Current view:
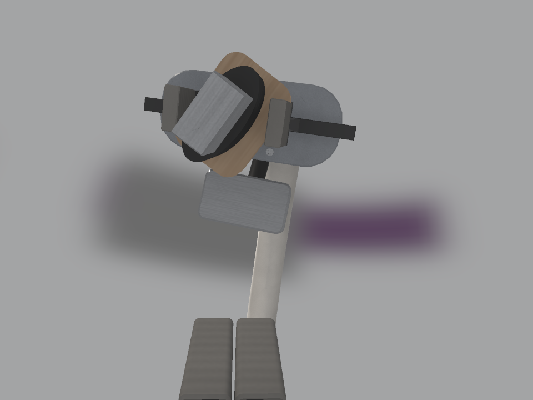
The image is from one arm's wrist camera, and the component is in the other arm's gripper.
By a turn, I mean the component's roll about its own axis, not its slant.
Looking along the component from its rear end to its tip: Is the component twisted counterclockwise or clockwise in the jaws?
Counterclockwise
